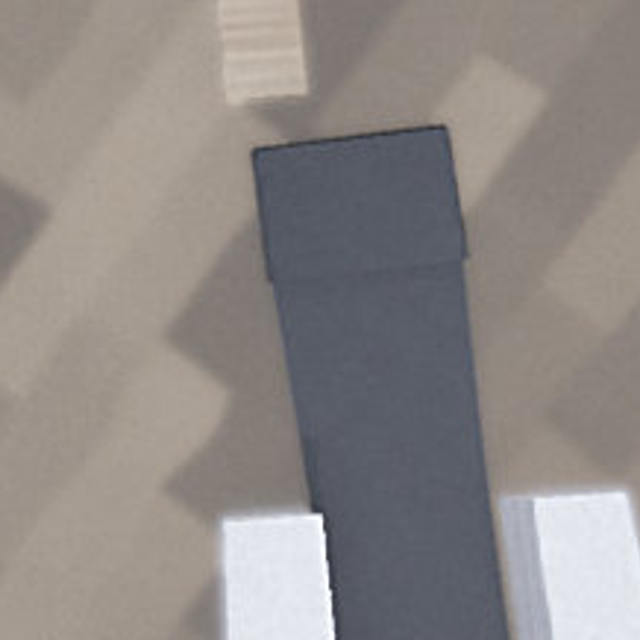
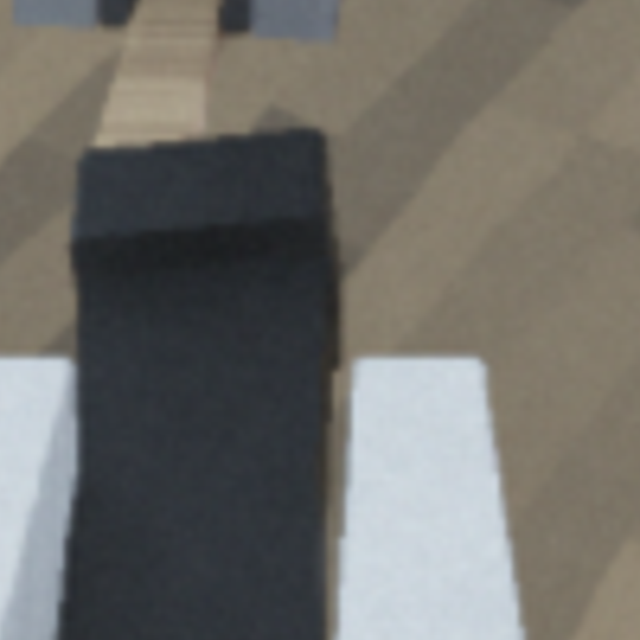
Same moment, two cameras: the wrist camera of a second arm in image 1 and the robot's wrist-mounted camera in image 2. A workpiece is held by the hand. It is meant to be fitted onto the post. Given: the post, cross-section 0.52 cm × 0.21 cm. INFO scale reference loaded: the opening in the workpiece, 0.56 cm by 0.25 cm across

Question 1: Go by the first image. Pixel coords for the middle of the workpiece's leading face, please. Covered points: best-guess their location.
x=346, y=135
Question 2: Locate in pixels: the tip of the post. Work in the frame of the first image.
x=267, y=99
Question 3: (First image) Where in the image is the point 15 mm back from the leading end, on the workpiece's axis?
x=381, y=379
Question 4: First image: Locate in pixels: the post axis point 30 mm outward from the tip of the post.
x=318, y=602
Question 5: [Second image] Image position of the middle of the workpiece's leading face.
x=211, y=211
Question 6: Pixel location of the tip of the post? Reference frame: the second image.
x=127, y=224
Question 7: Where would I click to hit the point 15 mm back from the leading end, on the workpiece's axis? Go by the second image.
x=204, y=394
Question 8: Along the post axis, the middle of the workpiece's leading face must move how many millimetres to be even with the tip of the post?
3 mm
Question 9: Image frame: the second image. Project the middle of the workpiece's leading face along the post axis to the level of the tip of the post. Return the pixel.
x=216, y=187
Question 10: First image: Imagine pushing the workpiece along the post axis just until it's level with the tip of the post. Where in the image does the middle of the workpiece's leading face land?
x=340, y=87
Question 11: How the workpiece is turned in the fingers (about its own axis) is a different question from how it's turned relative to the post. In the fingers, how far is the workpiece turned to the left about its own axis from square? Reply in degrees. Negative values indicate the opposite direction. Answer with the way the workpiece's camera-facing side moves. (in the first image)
5
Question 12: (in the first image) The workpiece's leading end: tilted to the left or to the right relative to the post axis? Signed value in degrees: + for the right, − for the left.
-2
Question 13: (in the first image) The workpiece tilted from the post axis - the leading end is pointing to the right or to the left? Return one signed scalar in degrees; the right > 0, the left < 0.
-2
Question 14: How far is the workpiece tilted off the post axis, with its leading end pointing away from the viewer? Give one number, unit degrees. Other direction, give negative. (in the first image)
-11
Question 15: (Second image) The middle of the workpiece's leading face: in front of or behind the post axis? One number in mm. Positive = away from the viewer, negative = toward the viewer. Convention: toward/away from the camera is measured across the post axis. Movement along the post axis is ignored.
-3
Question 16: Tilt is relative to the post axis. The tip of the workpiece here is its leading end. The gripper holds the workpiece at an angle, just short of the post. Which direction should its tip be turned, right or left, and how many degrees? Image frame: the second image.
Right, 5 degrees
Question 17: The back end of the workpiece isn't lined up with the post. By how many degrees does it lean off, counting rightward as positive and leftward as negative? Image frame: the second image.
+5°
